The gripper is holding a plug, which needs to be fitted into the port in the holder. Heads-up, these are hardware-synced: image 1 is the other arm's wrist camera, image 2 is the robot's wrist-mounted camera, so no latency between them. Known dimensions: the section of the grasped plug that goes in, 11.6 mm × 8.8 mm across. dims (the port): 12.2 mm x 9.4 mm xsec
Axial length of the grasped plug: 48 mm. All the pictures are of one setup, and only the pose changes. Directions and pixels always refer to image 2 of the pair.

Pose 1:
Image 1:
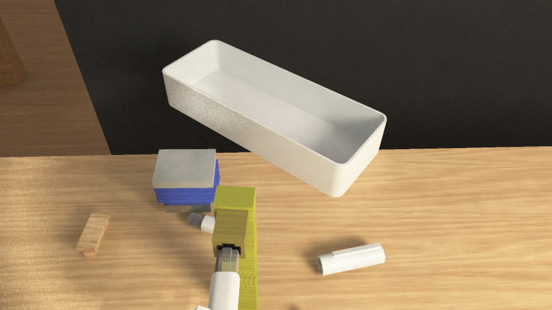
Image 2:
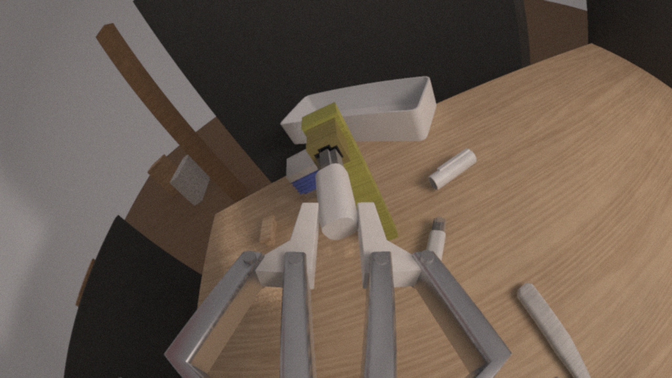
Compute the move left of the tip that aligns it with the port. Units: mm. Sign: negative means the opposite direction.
0
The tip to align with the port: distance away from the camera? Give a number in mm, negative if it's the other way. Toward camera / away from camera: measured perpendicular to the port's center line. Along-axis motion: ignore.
0
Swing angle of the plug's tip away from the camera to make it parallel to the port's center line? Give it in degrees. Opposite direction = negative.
-1
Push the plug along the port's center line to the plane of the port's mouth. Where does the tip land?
(328, 156)

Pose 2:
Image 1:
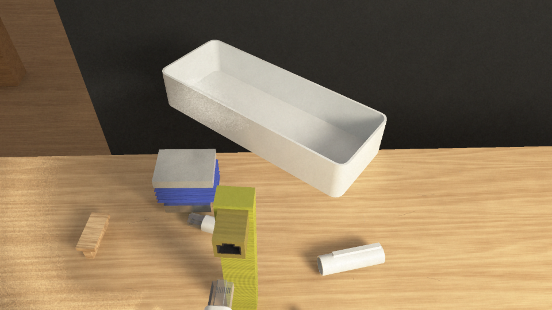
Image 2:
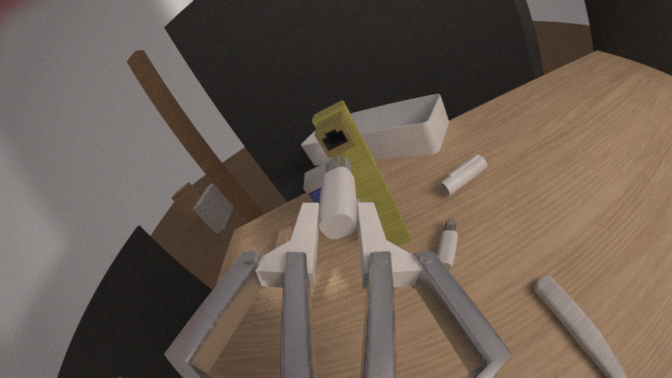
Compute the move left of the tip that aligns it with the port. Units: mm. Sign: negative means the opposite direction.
+2
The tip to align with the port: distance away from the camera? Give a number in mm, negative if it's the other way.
-6
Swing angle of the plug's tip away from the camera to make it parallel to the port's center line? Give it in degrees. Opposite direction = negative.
+1
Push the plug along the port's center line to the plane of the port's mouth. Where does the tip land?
(338, 150)

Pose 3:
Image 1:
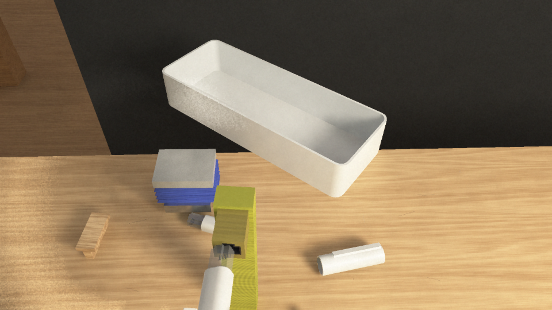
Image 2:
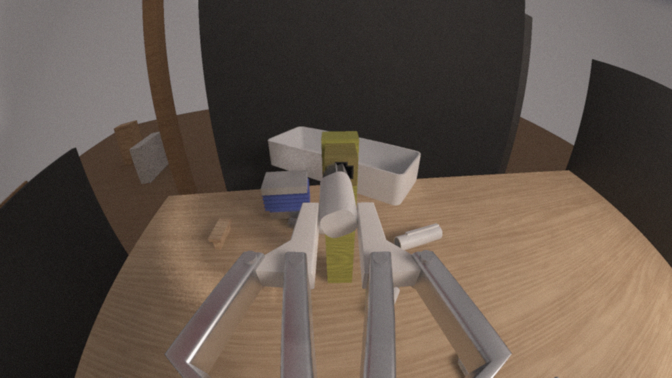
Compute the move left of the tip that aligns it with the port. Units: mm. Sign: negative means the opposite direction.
-3
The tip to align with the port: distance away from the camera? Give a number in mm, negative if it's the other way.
+1
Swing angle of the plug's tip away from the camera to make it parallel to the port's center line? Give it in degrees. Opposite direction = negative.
-4
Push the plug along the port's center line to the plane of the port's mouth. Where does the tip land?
(335, 171)

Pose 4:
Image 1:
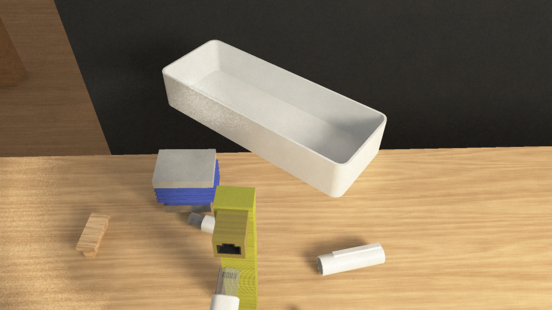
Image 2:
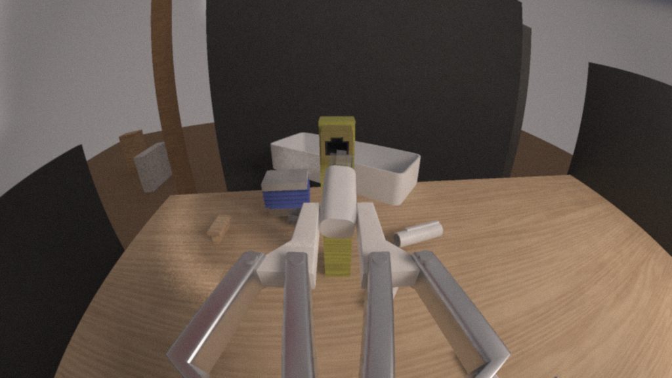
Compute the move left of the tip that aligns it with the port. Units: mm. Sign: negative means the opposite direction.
+2
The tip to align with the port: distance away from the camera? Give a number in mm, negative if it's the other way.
-2
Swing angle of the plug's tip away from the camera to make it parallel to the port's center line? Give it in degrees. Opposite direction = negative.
+13
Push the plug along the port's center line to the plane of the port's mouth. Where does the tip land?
(340, 151)

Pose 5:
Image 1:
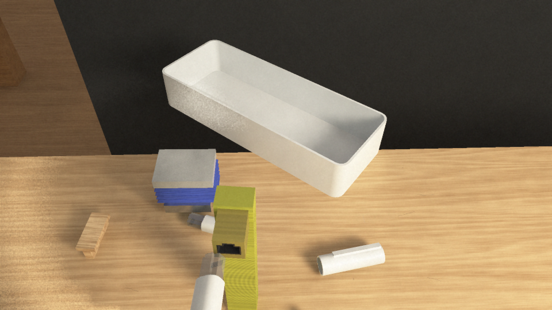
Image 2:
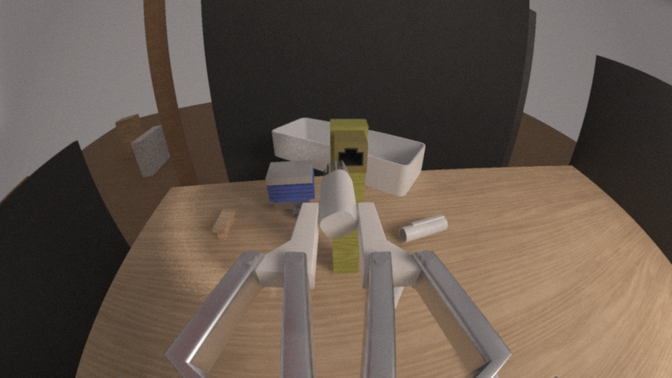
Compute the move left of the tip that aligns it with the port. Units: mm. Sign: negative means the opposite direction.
-9
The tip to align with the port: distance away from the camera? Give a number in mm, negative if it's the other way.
-4
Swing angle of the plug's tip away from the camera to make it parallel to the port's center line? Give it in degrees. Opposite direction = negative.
-2
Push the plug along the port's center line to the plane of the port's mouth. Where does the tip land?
(335, 167)

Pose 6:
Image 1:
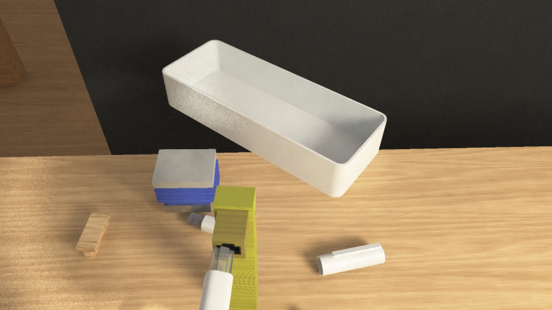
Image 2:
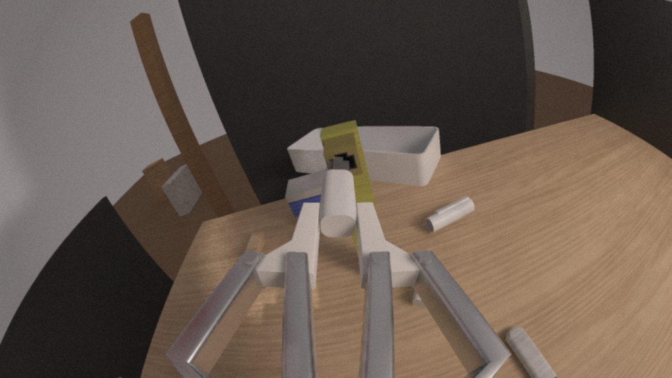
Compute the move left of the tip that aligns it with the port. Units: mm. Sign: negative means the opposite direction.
-3
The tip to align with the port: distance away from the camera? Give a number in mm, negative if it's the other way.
0
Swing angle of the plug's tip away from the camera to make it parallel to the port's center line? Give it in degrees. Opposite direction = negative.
+2
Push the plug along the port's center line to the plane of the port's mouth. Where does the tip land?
(337, 164)
